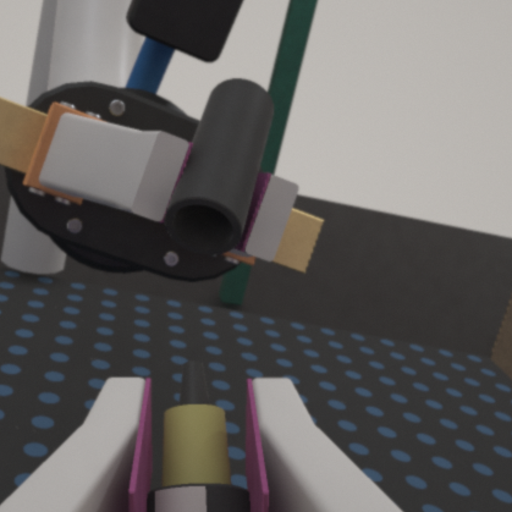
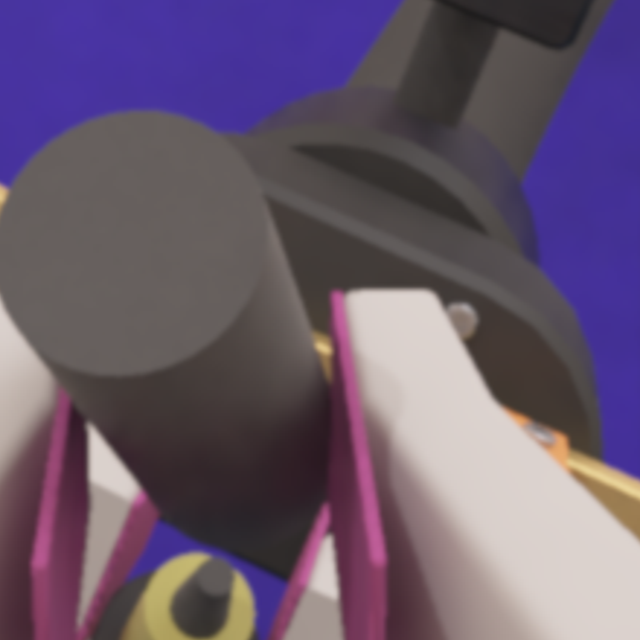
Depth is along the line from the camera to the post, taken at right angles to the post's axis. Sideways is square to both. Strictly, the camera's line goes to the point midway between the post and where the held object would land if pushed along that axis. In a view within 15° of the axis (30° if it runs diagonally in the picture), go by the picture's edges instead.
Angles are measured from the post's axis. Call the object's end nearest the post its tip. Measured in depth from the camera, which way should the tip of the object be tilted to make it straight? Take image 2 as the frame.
Toward the camera
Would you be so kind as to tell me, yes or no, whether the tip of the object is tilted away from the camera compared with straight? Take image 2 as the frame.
Yes
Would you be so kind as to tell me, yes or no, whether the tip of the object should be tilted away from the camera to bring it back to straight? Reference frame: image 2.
No
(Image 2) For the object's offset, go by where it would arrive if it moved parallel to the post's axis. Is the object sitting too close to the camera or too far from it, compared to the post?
Too close
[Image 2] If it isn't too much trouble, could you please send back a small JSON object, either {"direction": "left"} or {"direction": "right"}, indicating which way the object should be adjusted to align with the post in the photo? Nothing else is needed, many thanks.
{"direction": "right"}
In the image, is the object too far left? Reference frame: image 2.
Yes
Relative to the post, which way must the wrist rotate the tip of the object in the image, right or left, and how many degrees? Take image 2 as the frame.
Left, 14 degrees
